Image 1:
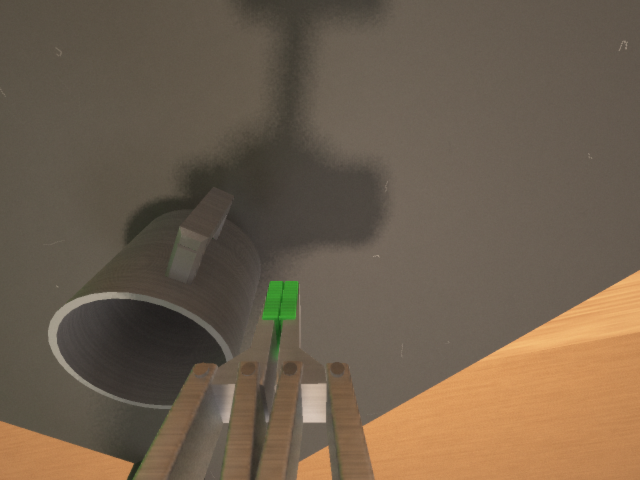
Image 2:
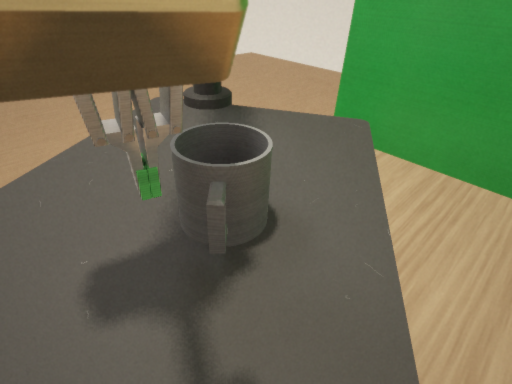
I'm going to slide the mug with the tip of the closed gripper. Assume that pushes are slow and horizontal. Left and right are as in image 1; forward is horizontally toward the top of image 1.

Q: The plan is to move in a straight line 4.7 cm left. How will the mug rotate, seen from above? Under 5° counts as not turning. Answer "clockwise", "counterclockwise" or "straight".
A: counterclockwise

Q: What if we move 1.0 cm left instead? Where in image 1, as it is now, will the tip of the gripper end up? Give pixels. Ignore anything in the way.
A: (264, 301)

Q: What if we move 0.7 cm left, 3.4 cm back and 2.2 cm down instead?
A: (281, 319)

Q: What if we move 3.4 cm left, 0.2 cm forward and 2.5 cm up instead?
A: (195, 340)

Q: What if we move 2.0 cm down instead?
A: (289, 275)

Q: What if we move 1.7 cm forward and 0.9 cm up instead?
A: (281, 285)

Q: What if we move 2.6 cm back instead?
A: (288, 338)
